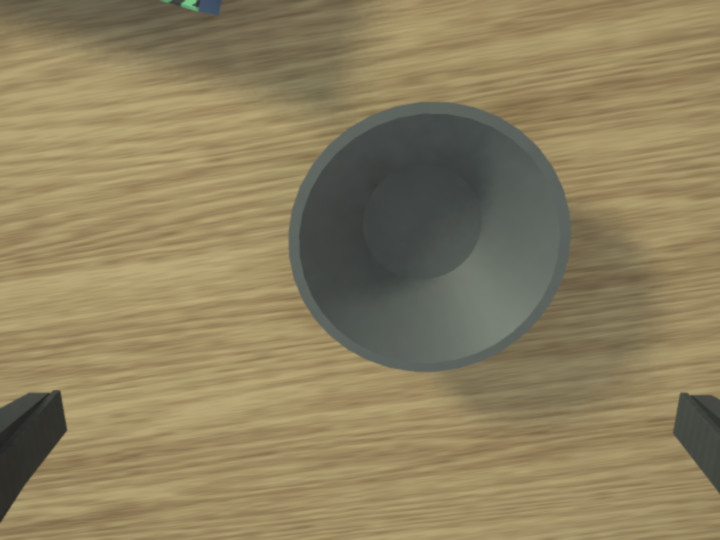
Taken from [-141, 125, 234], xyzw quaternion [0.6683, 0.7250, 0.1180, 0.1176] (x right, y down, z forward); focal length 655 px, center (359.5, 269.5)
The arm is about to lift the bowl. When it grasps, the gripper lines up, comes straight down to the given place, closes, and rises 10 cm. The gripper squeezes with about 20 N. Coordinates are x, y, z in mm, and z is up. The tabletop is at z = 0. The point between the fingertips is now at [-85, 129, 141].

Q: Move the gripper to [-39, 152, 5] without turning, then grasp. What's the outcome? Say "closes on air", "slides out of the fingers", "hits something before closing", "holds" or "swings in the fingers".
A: slides out of the fingers

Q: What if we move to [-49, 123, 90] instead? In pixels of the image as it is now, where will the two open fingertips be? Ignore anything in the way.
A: [138, 425] and [528, 427]

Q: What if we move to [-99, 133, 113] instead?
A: [141, 275] and [649, 275]
